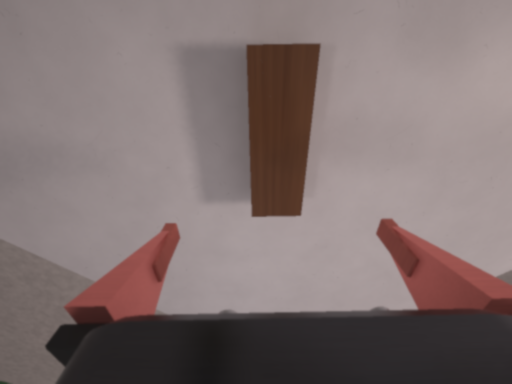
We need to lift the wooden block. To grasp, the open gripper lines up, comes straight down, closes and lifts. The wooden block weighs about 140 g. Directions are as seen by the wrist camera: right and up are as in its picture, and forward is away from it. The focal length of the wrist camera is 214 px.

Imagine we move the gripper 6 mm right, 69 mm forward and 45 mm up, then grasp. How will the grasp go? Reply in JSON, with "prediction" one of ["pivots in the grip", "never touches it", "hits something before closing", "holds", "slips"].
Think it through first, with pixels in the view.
Open fingertips: (217, 159) and (335, 156)
Their height above the table: 39 mm
Way in: clear.
Between the pads: nothing. They close 5 mm short of it.
Answer: {"prediction": "never touches it"}

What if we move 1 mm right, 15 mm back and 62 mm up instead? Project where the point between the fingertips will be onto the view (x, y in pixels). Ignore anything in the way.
(284, 82)

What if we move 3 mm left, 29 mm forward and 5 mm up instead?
(267, 212)

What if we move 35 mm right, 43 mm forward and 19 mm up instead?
(323, 189)

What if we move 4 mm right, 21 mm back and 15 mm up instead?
(294, 197)
